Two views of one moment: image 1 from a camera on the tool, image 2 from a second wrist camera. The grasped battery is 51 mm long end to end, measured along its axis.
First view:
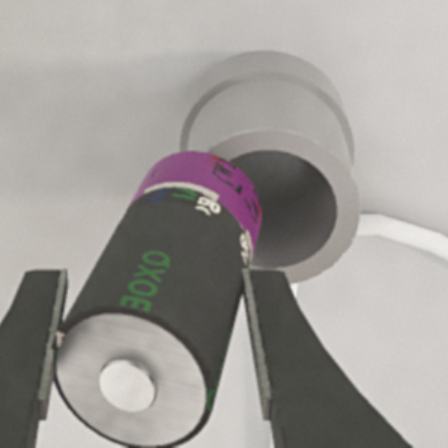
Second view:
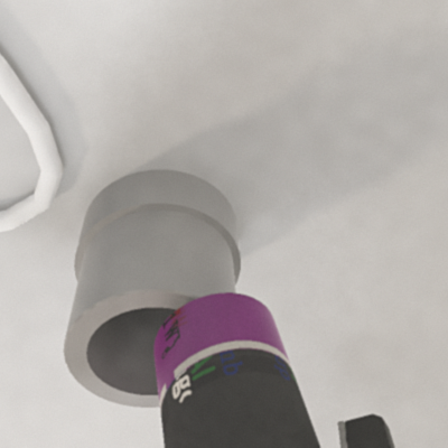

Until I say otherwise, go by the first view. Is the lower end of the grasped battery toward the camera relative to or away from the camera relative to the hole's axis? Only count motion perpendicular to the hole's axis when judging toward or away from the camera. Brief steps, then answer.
The first view: tip at (199,206), hole at (269,210)
The second view: tip at (215,339), hole at (153,353)
Let g be the gap along the axis, d the offset away from the first view's camera, and s the offset to the right in the first view
s ≈ -14.5 mm
In the first view it looks -1.0 mm out along the axis: 0.53 g + 0.85 d + 0.07 s = -1.0
In the second view it looks -2.8 mm out along the axis: 0.78 g - 0.52 d + 0.34 s = -2.8
Solving: g = 1.9 mm, d = -1.2 mm
Answer: toward
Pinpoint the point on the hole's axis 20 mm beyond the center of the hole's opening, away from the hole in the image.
(272,269)
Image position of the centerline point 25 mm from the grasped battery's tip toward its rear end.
(170,279)
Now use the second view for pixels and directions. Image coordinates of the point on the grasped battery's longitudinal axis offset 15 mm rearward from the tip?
(230,399)
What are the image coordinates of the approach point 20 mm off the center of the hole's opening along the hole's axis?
(147,444)
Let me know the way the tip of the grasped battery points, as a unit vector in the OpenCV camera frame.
[-0.24, -0.42, 0.88]
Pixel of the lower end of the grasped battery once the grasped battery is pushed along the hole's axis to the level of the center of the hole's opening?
(215,332)
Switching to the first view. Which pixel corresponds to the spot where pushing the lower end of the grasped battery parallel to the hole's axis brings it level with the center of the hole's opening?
(200,201)
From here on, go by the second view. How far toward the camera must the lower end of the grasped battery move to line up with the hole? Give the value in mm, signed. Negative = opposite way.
-6.1
